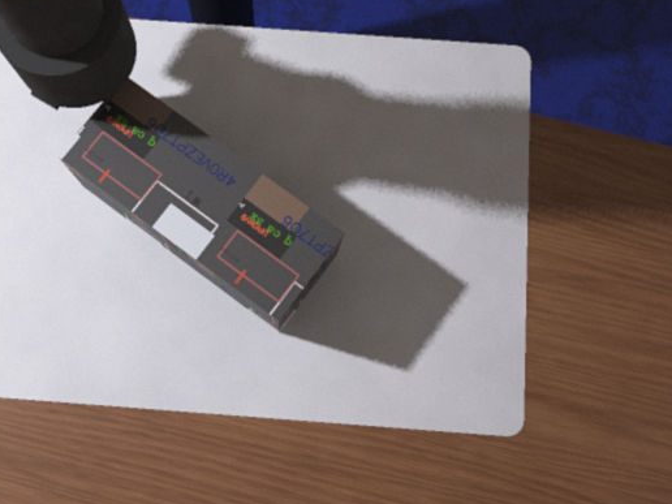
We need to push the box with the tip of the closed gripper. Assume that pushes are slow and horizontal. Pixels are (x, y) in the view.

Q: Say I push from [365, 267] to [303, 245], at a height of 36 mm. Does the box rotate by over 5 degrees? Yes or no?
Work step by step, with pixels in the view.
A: In the view, it goes mostly left.
The center of mass is at [204, 208].
The push's line passes through the center of mass.
Pushing left, through the center of mass, slides it with almost no turn.
Answer: No
